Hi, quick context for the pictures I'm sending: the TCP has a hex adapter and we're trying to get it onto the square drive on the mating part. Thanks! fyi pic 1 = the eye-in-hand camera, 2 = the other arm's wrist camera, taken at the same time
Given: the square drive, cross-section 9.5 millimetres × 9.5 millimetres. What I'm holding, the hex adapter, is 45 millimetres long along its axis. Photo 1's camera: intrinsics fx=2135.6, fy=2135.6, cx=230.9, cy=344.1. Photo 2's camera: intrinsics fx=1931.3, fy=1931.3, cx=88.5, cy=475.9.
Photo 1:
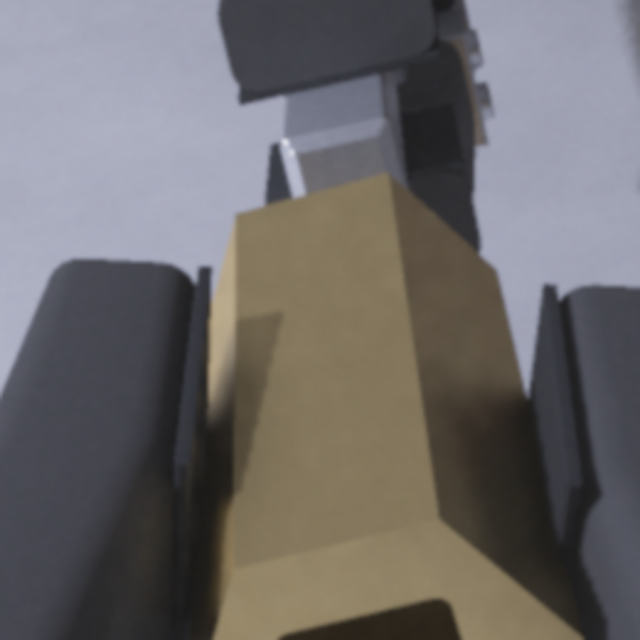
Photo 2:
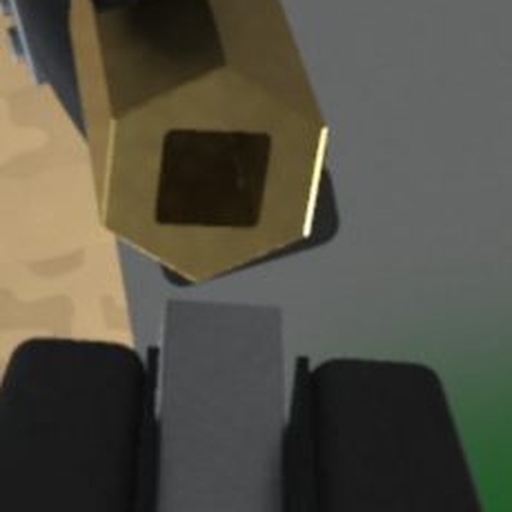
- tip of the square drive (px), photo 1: (345, 184)
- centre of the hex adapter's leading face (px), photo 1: (347, 307)
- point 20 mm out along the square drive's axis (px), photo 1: (347, 259)
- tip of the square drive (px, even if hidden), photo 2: (219, 345)
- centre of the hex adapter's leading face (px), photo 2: (212, 179)
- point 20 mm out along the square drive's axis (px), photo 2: (221, 221)
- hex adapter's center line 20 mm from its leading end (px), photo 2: (187, 81)
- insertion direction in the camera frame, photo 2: [-0.06, 0.60, -0.80]
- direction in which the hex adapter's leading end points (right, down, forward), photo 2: [0.07, 0.61, -0.79]
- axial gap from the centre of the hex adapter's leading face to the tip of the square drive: 28.1 mm
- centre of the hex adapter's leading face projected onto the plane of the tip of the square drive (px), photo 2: (207, 347)
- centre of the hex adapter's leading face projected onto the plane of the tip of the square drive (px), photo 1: (345, 194)

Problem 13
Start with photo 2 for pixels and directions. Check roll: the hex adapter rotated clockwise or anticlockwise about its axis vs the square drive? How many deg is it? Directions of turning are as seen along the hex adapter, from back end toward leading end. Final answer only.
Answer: 3° anticlockwise

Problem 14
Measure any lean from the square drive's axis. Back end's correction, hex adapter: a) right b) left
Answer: a

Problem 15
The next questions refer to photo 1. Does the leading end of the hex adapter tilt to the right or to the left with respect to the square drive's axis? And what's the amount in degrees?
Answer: 2° left

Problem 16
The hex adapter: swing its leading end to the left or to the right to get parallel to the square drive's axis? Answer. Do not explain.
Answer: right
